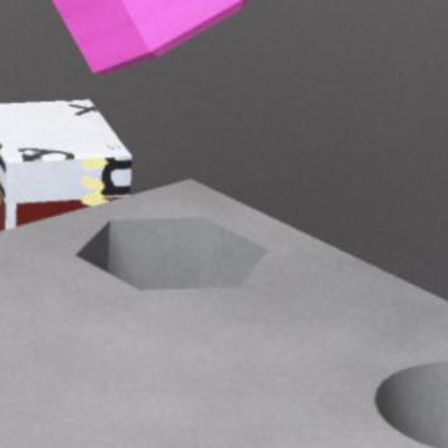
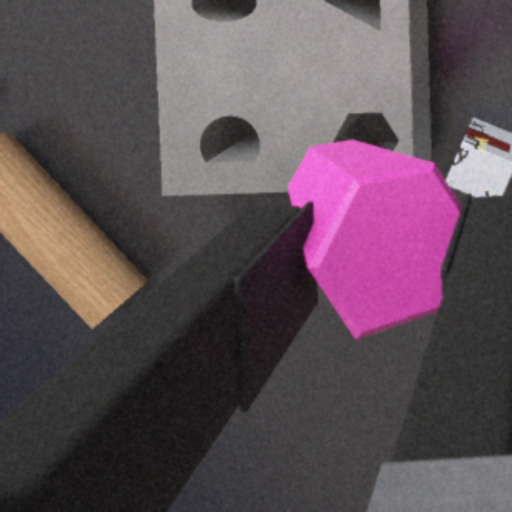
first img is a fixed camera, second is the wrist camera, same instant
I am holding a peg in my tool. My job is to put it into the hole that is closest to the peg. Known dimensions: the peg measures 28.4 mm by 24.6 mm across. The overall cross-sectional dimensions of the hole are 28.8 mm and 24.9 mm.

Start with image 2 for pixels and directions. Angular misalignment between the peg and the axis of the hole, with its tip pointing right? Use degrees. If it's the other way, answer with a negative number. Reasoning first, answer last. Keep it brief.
Tip at (331, 178)
50 mm back along its center line: (350, 196)
If it were straight, that would be at (249, 268)
The difference has a component of 86.4 px right
At about 3.68 px/mm, that's 86.4 / 3.68 = 23.5 mm
Its rear end leans asin(23.5 / 50) = 28° that way, so its tip points left
Answer: -28
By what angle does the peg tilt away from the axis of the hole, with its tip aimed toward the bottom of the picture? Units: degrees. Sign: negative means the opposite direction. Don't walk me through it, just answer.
17
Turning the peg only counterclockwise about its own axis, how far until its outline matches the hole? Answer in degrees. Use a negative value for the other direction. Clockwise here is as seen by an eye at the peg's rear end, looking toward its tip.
-1
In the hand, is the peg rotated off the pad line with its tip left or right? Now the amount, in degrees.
left, 29 degrees
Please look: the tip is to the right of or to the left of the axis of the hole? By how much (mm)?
left, 0.1 mm
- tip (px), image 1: (186, 29)
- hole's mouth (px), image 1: (173, 252)
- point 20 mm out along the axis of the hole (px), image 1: (180, 122)
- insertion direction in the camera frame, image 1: [-0.07, 0.89, 0.45]
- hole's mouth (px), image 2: (366, 141)
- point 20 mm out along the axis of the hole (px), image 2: (347, 161)
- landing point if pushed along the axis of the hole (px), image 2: (365, 141)
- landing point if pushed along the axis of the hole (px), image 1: (173, 252)
